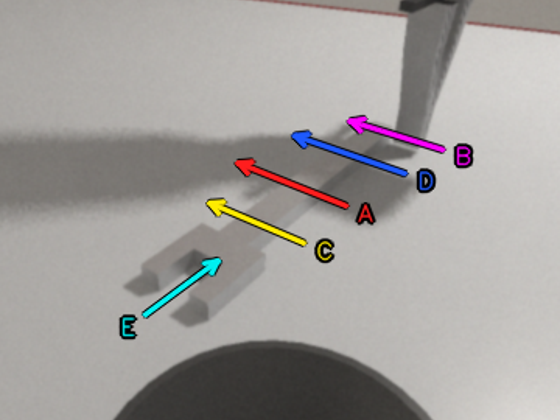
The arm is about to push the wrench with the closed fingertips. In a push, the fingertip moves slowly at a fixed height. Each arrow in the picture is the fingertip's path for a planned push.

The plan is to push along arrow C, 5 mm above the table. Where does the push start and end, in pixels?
From [303, 243] to [209, 203]

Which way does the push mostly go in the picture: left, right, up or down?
left

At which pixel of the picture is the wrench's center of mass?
[294, 198]

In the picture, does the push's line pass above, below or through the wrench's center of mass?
Below it

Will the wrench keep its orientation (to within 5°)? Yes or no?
No
